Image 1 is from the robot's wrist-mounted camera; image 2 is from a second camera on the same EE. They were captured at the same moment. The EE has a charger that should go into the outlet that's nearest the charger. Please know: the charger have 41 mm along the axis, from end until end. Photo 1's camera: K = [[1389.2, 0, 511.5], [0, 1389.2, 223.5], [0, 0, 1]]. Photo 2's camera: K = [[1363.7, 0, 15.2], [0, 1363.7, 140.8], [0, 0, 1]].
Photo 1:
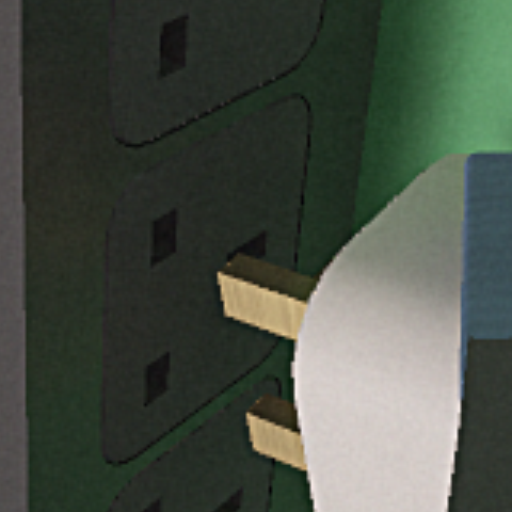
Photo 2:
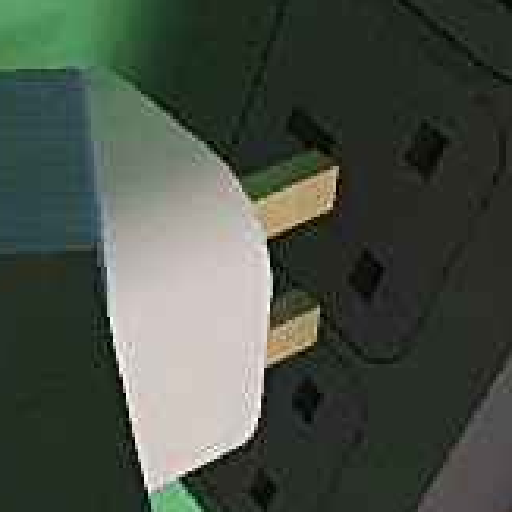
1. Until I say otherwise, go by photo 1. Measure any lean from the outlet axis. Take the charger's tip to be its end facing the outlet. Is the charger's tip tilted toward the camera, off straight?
No.
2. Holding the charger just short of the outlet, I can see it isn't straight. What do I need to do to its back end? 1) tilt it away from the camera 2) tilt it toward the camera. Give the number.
1
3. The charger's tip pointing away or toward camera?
away
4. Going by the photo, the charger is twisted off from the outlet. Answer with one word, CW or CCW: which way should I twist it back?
CW
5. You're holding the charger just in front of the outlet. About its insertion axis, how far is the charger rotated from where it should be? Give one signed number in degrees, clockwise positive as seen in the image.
-9°
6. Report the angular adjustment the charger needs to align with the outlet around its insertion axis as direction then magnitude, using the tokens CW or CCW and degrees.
CW 9
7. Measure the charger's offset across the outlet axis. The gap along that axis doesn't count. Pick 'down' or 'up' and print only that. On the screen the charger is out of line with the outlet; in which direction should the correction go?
down
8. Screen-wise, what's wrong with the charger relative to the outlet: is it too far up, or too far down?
It's too far up on the screen.
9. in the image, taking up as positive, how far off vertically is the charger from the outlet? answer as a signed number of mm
+1.1 mm
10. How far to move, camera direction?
1.9 mm away from the camera.
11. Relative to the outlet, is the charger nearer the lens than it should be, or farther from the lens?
Nearer
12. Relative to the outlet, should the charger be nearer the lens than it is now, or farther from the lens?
Farther
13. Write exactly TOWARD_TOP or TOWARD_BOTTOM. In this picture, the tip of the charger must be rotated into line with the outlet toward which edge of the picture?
TOWARD_TOP
